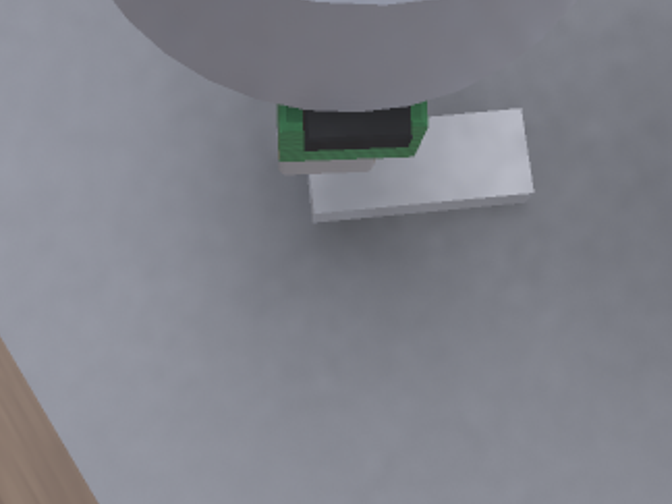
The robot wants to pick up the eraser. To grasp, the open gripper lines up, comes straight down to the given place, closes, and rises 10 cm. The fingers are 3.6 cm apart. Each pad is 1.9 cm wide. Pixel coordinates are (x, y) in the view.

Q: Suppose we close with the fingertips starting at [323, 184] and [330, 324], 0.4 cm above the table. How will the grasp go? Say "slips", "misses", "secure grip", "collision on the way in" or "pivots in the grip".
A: collision on the way in
